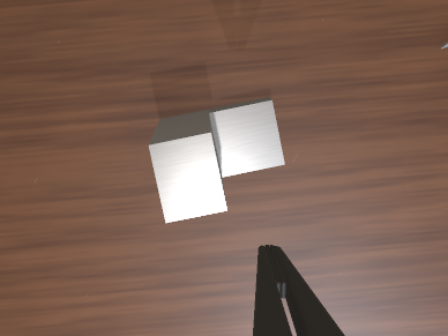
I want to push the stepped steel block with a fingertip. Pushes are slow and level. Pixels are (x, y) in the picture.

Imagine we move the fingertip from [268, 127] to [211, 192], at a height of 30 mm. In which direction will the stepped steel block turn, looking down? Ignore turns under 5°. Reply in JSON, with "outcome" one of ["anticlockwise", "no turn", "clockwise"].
{"outcome": "clockwise"}
